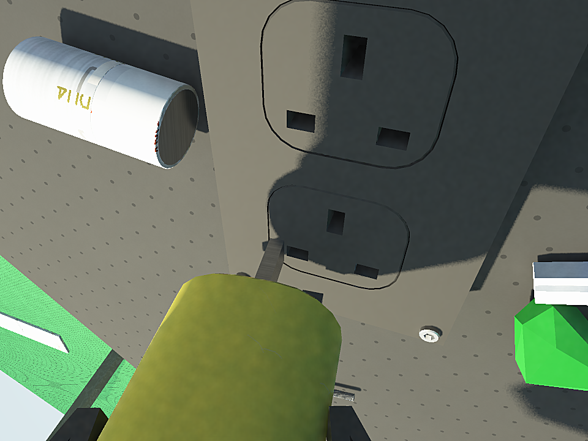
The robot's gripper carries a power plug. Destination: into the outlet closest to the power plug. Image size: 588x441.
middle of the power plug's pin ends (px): [277, 266]
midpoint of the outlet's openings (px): [333, 241]
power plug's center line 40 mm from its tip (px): [233, 395]
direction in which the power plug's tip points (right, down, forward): [0.22, -0.64, 0.74]
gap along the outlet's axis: 10.6 mm
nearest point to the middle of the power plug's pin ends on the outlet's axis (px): [323, 267]

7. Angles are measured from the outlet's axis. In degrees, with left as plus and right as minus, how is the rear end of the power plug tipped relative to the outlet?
-5.5°

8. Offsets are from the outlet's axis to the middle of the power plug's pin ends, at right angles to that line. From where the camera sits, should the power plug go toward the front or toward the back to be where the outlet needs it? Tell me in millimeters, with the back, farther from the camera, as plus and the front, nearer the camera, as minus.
-8.2 mm

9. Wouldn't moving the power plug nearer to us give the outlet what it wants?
Yes

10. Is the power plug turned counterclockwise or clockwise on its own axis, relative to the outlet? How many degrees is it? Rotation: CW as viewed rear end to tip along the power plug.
0.0°

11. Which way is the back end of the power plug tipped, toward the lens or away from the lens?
Toward the lens
